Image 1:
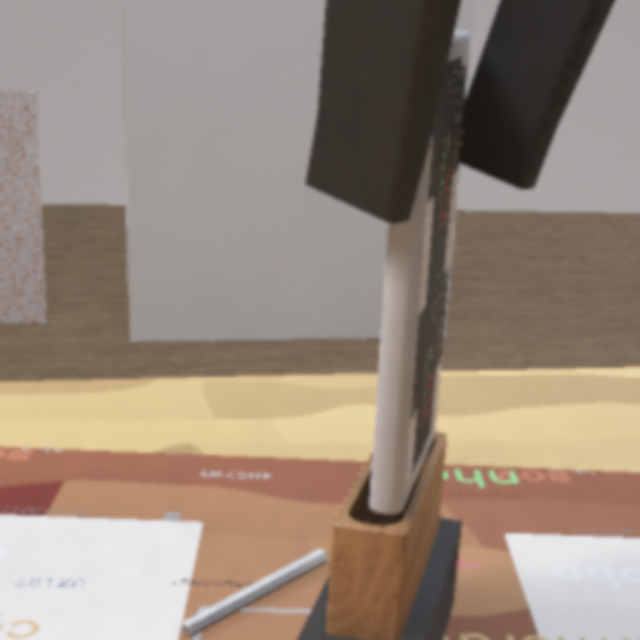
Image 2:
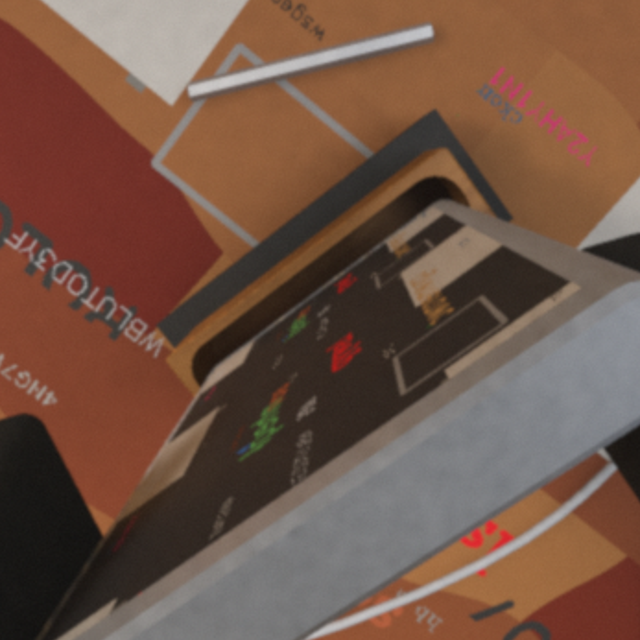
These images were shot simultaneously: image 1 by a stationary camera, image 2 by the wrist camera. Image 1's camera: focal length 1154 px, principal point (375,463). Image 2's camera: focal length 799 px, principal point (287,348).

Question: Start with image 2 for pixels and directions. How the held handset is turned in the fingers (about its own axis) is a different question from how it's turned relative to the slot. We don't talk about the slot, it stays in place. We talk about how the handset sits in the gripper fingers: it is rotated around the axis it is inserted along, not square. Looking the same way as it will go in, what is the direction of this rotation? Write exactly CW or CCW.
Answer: CCW

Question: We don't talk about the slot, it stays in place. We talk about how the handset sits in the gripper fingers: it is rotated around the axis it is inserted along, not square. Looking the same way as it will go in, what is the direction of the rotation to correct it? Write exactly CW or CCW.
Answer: CW

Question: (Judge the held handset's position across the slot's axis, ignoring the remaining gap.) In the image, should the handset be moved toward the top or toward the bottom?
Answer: Top

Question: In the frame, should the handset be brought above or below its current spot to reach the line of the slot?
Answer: Above

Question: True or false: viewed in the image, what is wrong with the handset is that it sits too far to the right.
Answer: True
